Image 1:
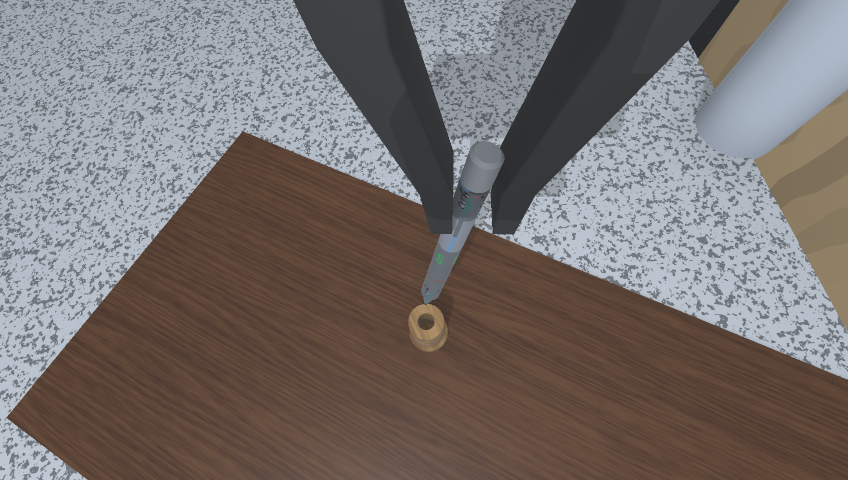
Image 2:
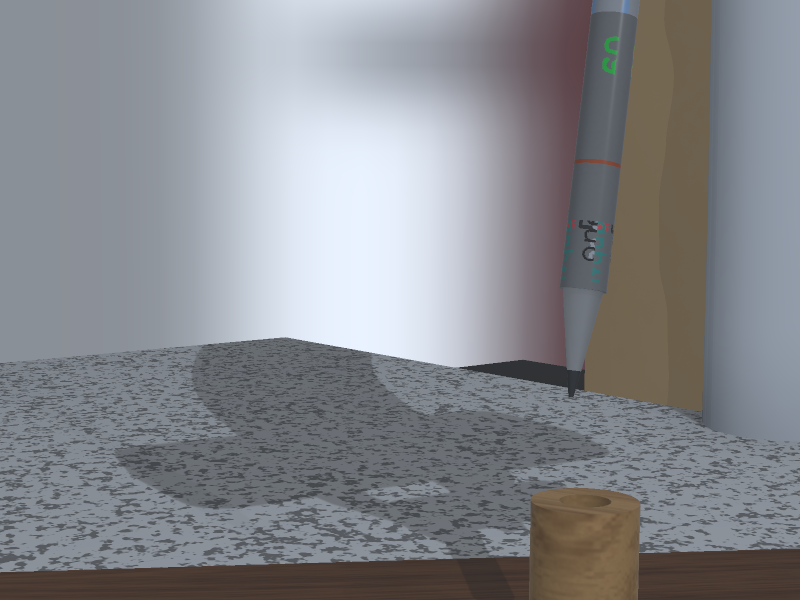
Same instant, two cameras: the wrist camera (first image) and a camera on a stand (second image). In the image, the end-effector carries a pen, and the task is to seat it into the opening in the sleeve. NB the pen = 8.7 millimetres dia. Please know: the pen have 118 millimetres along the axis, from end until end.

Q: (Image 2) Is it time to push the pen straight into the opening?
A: Not yet. Swing the pen's tail end 5° left and 10° toward the camera, pivoting on its bottom. Shift the pen 3.0 mm right and 4.0 mm toward the camera. Then push it straight in.
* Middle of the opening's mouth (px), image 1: [426, 321]
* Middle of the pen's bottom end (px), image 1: [425, 304]
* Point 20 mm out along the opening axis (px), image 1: [424, 313]
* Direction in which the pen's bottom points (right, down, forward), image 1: [-0.12, 0.46, 0.88]
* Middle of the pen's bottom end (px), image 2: [570, 397]
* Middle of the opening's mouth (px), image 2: [585, 500]
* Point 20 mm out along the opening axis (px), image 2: [587, 392]
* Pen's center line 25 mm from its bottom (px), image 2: [586, 263]
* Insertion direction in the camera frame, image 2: [-0.01, 1.00, 0.10]
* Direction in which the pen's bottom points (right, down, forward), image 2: [-0.12, 0.99, -0.06]
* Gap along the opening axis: 18.3 mm
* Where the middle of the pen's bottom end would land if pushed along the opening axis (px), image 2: [568, 494]
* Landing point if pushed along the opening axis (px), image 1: [426, 312]
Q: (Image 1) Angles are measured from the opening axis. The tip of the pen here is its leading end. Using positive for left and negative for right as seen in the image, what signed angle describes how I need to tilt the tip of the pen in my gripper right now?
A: -10°
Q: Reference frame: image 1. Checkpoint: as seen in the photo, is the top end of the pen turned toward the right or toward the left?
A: right
